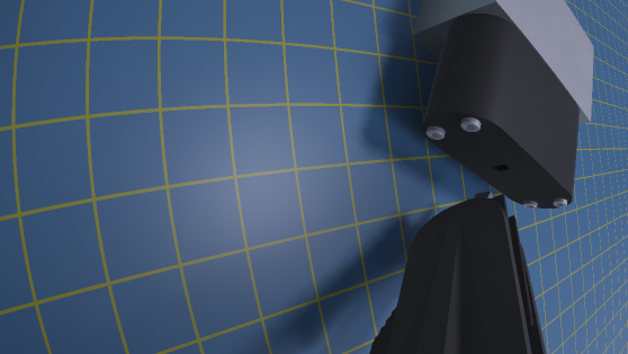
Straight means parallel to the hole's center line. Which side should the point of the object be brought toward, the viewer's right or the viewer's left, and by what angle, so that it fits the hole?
The viewer's left, 16°

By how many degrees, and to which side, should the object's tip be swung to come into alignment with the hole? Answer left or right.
16 degrees, left

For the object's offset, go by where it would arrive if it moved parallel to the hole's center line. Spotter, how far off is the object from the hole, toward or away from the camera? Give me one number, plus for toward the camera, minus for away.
-2 mm

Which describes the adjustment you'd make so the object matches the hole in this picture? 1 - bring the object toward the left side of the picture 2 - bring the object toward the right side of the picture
2

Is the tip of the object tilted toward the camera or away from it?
away

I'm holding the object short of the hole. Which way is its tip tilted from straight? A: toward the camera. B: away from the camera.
B

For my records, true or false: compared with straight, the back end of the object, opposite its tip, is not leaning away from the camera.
True
